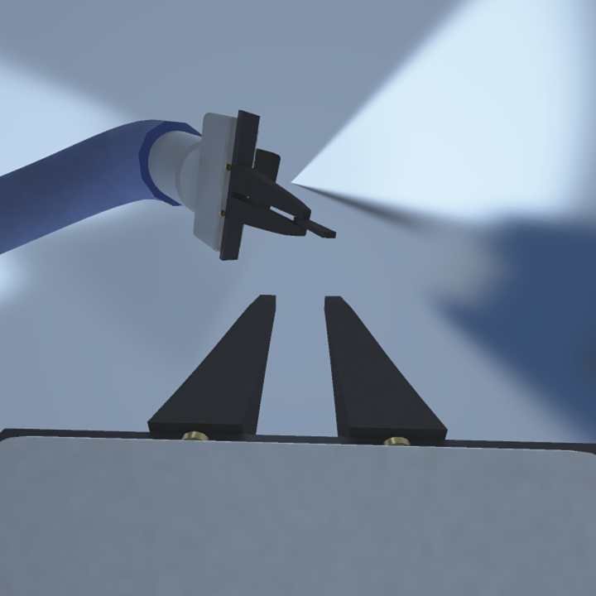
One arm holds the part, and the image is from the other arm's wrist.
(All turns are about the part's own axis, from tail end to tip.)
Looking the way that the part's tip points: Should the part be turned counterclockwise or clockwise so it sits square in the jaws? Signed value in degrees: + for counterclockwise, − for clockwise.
+7
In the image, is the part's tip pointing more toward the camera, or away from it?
toward
